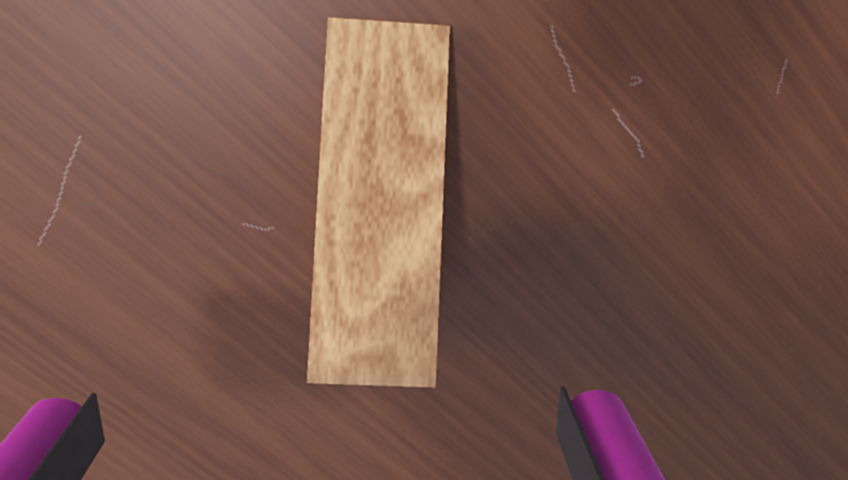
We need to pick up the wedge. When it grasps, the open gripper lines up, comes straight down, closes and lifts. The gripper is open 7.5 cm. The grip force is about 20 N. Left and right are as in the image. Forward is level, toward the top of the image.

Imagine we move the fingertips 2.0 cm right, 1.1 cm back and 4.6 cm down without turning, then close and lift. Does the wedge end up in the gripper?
No
